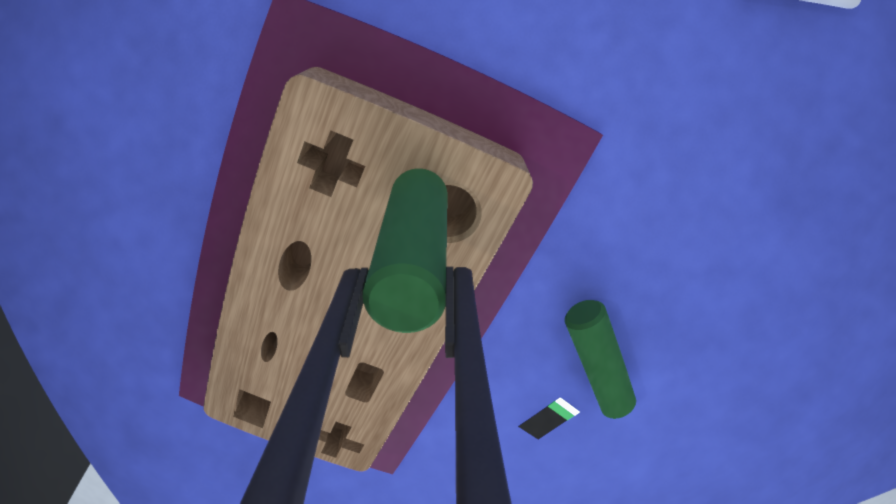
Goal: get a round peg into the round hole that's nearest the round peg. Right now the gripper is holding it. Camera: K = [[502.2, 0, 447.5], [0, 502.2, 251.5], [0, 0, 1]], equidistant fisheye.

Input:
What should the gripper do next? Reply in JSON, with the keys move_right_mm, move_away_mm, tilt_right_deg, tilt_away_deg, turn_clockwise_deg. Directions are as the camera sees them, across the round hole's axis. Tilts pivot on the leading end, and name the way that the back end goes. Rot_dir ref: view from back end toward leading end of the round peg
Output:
{"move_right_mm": 12.4, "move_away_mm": 8.1, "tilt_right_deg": 0, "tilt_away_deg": -1, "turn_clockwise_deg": 0}
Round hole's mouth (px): (448, 213)
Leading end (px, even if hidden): (419, 193)
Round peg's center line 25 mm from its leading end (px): (415, 218)
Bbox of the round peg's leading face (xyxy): [396, 171, 442, 214]
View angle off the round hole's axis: 24°
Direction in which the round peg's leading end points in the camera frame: [0.00, -0.48, 0.88]
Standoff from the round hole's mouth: 0.3 mm
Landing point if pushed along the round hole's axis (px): (419, 192)
